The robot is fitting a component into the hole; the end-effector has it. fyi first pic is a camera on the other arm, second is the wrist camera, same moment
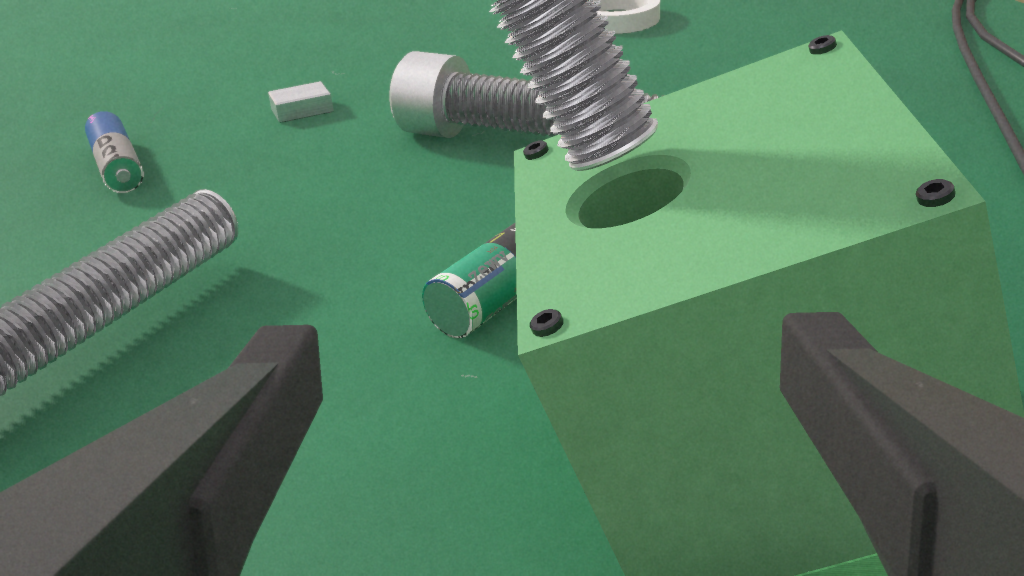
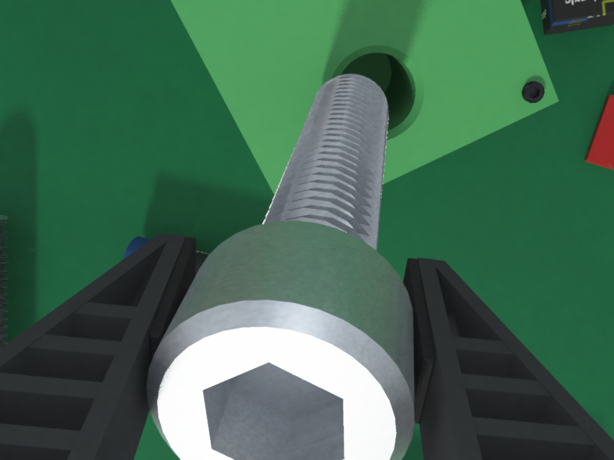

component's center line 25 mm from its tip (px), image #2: [343, 143]
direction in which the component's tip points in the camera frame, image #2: [0.13, -0.47, 0.87]
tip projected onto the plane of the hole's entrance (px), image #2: [350, 106]
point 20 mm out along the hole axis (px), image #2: [383, 104]
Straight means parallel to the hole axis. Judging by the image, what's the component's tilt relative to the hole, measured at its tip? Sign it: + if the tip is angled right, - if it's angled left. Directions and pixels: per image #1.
5.4°
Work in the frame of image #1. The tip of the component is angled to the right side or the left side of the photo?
It is angled to the right side.
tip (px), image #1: [614, 147]
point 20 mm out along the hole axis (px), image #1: [592, 100]
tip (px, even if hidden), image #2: [351, 109]
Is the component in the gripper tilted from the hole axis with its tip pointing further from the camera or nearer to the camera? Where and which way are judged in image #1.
nearer
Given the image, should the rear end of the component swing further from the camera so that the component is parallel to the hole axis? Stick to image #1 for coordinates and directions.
no
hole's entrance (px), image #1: [627, 190]
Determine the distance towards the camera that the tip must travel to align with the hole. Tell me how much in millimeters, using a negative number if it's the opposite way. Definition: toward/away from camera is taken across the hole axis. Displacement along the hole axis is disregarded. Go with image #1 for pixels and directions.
8
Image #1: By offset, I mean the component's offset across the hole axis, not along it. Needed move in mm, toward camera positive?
8 mm
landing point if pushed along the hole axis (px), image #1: [624, 172]
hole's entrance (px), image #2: [376, 94]
